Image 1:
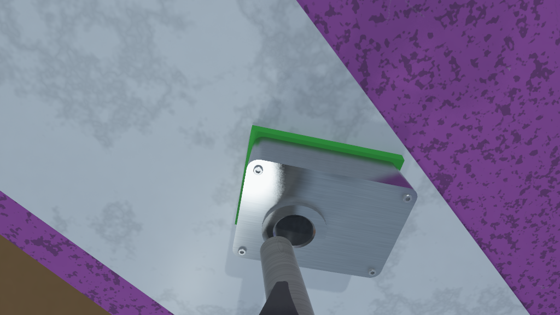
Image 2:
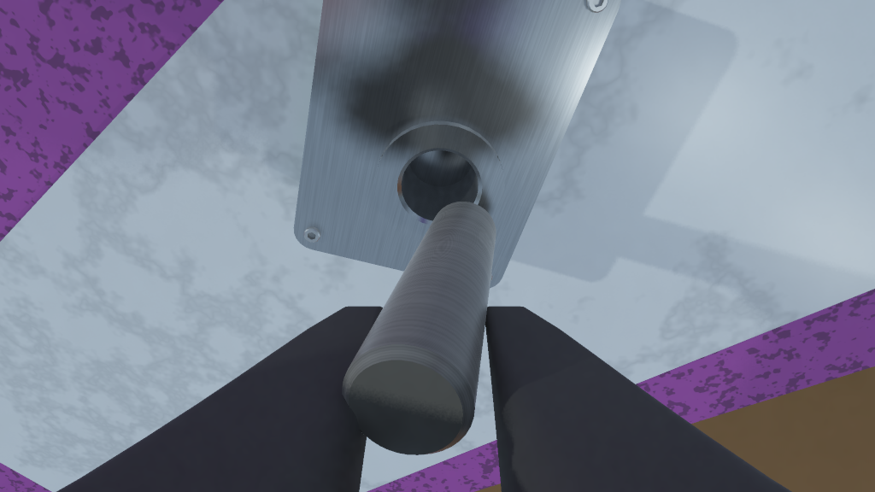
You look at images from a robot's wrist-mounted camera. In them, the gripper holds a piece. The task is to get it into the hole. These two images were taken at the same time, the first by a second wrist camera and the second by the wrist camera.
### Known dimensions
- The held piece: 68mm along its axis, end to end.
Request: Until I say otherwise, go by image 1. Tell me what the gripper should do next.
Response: Tilt the piece's back end 9° left and 9° away from the camera, pivoting on its tip. Shift the piece 10 mm right and 7 mm toward the camera. Then push it straight in.
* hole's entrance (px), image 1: (294, 232)
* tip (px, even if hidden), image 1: (276, 249)
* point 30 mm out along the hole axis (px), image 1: (296, 279)
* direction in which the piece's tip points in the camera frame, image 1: [-0.16, -0.27, 0.95]
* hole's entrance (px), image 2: (439, 189)
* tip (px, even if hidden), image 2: (464, 231)
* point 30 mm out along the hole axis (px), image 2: (438, 248)
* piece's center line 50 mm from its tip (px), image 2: (430, 332)
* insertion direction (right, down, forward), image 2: [0.00, -0.51, 0.86]
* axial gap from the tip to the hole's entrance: 5 mm
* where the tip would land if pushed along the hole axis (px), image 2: (463, 222)
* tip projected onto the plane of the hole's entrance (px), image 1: (276, 242)
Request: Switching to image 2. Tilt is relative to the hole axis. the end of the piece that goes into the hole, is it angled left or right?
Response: right
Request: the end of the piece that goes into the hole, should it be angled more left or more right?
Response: left
